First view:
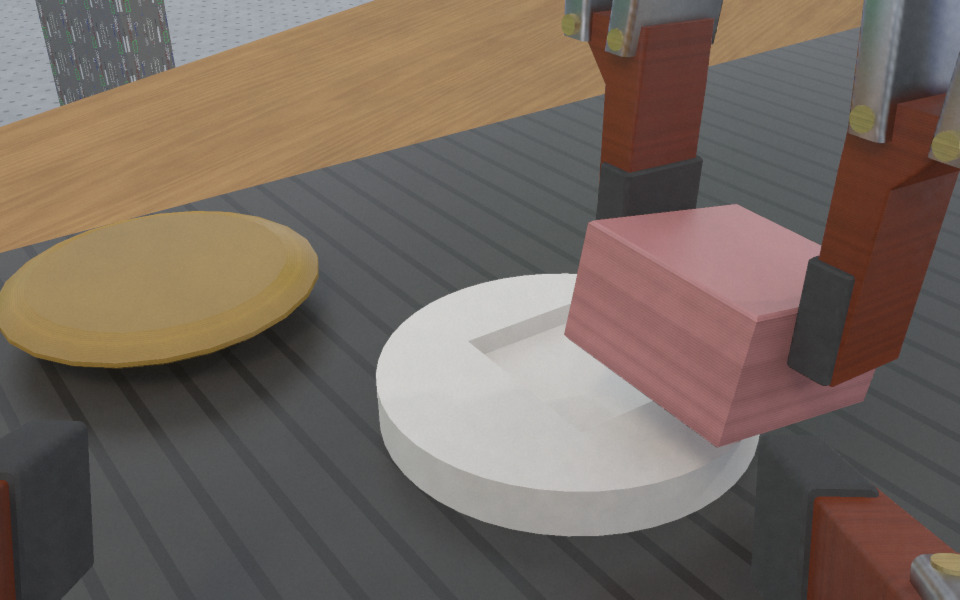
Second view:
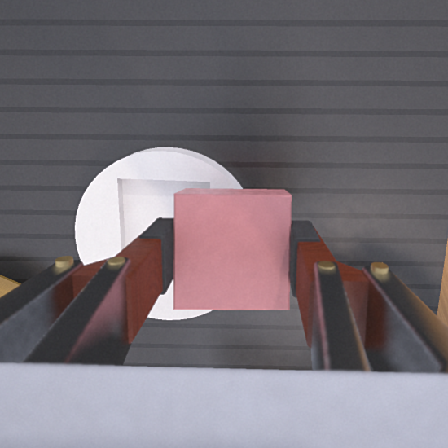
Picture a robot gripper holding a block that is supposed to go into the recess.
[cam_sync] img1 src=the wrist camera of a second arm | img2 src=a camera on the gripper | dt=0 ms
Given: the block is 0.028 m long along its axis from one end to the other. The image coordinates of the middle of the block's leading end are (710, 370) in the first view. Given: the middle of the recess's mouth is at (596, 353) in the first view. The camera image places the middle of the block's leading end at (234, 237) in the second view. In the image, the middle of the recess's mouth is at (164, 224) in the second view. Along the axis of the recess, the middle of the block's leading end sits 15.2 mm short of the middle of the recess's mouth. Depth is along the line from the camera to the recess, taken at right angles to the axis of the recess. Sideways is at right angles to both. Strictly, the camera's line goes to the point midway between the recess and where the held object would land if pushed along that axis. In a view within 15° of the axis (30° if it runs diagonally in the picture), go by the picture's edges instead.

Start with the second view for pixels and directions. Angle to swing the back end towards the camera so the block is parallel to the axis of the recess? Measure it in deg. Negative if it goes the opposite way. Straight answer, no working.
-11
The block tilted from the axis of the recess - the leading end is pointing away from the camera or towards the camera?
Away
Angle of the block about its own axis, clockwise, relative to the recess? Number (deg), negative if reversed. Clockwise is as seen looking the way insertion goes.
-1
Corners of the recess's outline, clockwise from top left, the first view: (467, 341), (608, 289), (731, 365), (581, 432)
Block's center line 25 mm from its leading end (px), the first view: (741, 267)
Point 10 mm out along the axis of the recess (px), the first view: (598, 319)
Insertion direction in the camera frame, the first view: [0.02, 0.87, 0.50]
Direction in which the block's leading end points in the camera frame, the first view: [-0.16, 0.89, 0.42]
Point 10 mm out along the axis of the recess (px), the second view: (159, 231)
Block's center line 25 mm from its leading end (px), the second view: (232, 250)
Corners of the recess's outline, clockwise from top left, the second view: (117, 178), (210, 181), (209, 267), (122, 263)
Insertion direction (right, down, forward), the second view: [0.02, -0.23, 0.97]
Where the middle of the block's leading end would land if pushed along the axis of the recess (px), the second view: (236, 225)
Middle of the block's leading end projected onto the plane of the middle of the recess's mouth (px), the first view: (704, 425)
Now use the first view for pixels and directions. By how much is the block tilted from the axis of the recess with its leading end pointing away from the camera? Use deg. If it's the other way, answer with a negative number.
-6
